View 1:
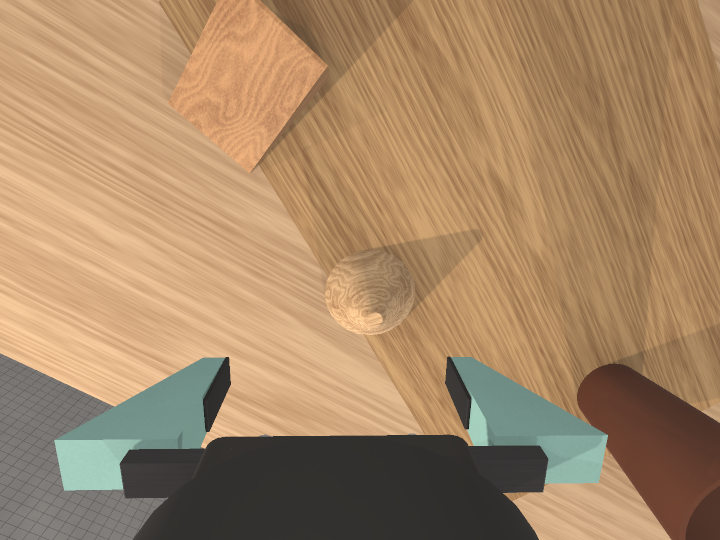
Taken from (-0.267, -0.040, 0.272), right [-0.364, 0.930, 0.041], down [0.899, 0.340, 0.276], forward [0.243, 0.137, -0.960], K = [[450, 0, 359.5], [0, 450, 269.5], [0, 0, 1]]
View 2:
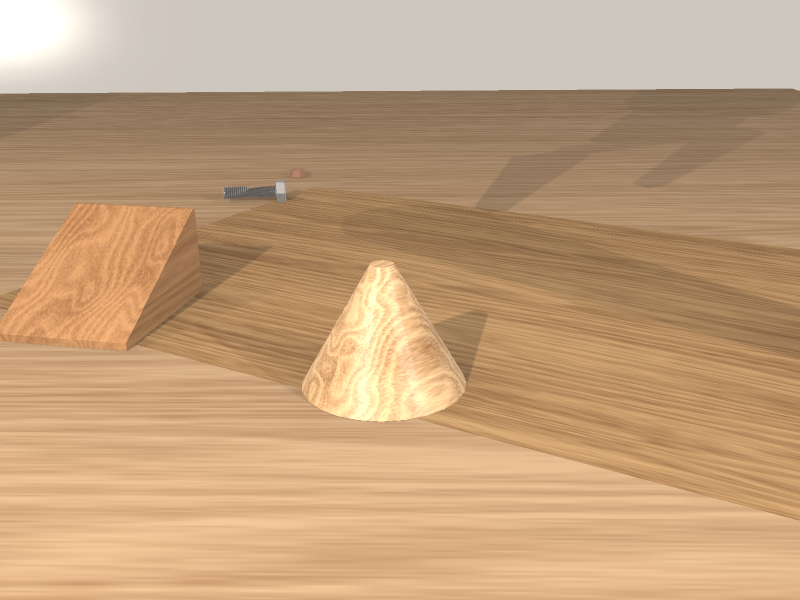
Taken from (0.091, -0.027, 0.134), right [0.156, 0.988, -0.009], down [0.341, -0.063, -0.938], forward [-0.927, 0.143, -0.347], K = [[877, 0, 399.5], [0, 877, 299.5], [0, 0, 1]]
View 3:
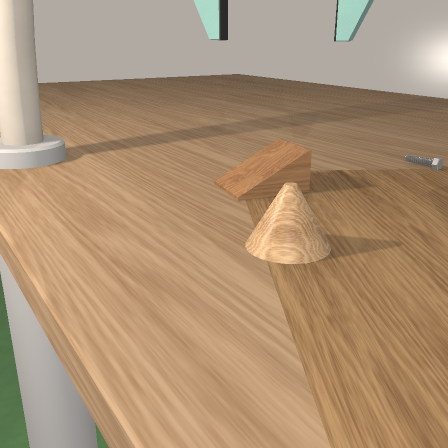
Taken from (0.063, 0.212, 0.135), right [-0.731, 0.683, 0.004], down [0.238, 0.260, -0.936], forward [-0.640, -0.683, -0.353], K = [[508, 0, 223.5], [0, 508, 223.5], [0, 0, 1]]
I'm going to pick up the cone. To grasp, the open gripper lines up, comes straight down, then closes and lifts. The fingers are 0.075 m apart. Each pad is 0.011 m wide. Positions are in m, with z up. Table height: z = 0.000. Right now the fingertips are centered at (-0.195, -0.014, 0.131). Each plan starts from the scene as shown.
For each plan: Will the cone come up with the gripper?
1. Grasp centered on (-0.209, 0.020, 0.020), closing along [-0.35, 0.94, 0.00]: No.
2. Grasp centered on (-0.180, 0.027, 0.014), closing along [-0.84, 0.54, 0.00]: No.
